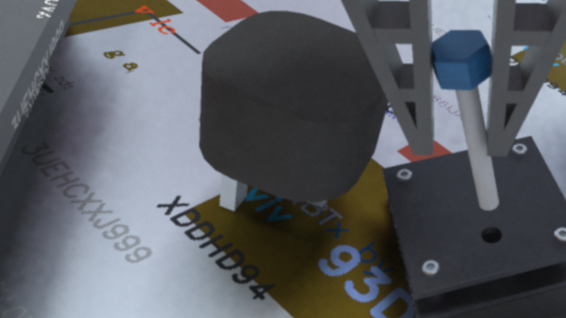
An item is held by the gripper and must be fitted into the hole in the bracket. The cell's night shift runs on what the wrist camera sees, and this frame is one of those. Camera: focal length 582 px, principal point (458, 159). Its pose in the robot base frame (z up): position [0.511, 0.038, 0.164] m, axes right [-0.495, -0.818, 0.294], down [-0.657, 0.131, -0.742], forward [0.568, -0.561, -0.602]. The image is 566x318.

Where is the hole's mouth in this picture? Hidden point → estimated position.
(491, 235)
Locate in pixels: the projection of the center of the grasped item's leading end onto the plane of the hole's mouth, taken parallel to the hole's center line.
(490, 243)
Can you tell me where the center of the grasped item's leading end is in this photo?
(489, 204)
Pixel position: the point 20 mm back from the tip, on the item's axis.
(476, 138)
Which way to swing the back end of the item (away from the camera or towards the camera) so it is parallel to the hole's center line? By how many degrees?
1° towards
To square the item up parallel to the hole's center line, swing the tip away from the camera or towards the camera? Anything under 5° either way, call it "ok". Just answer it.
ok
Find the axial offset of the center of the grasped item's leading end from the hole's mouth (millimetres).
14.1
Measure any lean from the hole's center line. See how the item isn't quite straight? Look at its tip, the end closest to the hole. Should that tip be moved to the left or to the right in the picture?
Left
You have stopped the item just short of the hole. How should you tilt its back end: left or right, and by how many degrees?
Right, 7°
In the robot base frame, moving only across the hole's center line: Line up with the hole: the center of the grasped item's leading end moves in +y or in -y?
-y
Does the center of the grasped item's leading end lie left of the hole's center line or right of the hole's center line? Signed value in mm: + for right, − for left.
-0.4
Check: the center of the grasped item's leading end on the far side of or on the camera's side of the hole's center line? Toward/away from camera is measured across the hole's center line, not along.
Camera's side
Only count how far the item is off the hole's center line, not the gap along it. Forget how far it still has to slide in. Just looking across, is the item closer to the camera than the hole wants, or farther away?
closer
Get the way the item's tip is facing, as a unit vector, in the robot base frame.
[-0.17, -0.42, -0.89]
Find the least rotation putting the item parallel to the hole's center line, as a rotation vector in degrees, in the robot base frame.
[5, -4, 1]
